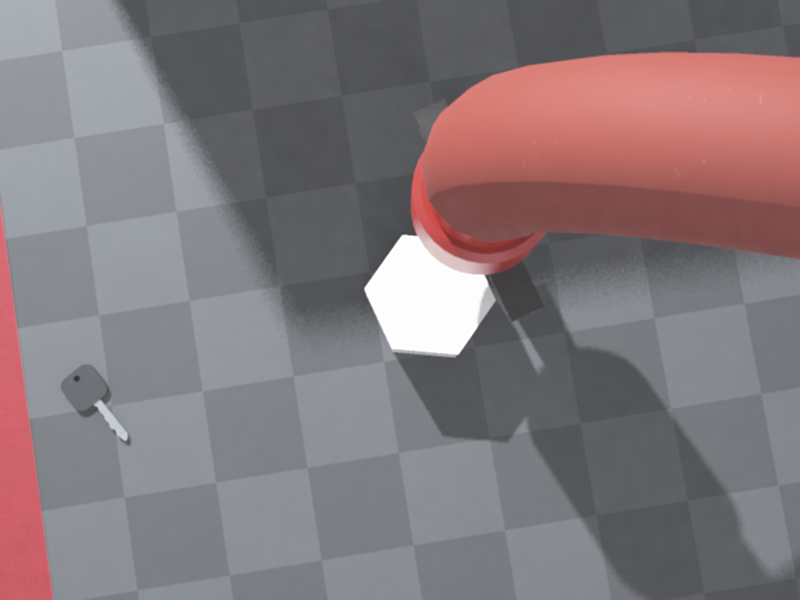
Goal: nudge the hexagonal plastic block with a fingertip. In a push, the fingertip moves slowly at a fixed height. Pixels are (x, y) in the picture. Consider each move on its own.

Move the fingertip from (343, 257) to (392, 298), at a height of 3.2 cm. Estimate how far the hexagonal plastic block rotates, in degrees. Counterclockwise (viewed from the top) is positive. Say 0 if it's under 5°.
18

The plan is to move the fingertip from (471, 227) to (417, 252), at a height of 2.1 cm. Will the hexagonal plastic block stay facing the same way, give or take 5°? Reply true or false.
false

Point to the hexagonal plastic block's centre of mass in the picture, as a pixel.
(429, 297)

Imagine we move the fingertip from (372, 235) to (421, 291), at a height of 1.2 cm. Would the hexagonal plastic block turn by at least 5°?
No

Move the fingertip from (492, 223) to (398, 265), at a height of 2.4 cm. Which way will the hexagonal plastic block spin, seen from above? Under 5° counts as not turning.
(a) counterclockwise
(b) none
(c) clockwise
a

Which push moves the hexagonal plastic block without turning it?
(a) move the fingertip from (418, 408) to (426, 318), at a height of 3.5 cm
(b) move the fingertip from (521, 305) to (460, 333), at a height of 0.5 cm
(a)
